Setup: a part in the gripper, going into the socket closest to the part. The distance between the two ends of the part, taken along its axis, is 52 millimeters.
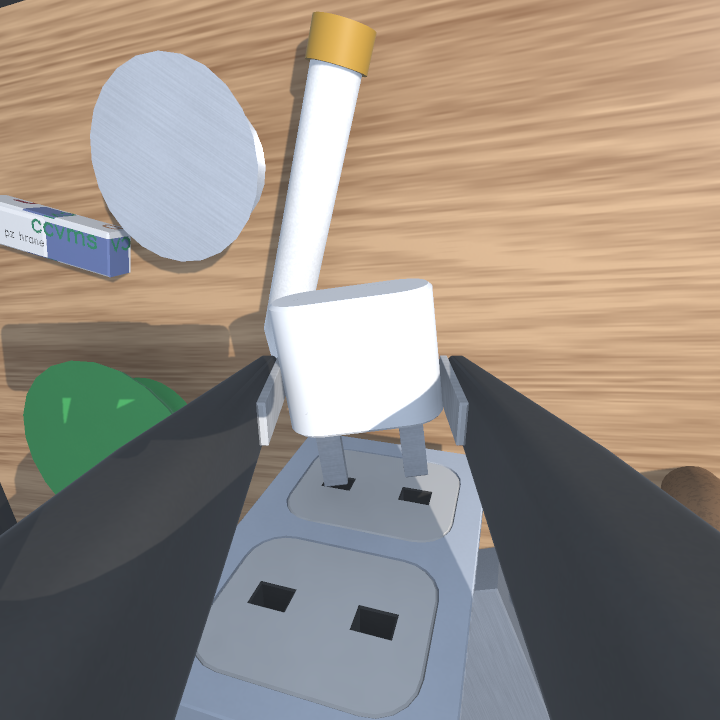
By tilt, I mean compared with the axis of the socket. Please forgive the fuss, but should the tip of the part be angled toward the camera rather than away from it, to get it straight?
No
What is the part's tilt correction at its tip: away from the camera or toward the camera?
The tip needs 2.3° away from the camera.
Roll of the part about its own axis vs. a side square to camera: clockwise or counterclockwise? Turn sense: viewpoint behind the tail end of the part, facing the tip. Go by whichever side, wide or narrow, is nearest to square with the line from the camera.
Clockwise
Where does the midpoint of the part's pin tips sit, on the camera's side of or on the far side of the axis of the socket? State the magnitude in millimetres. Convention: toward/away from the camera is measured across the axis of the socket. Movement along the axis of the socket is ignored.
0 mm
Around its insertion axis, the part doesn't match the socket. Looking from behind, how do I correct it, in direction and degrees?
Clockwise by 16.6°
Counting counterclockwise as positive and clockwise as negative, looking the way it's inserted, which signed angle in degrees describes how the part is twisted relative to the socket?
16.6°
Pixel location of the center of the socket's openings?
[376, 488]
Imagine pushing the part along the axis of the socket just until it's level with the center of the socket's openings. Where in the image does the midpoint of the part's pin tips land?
[376, 488]
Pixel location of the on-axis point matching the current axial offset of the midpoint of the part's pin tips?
[376, 478]
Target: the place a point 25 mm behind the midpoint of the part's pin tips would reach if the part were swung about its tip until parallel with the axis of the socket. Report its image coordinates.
[377, 395]
